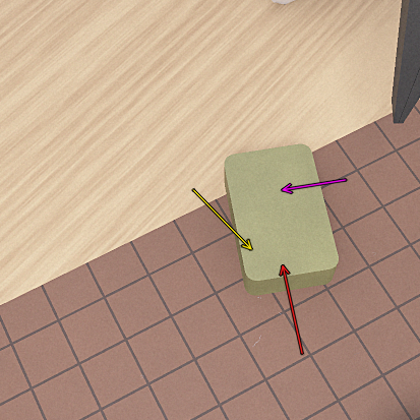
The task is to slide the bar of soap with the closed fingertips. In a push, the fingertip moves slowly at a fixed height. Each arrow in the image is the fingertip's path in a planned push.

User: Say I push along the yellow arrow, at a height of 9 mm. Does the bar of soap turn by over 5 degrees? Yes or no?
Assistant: Yes
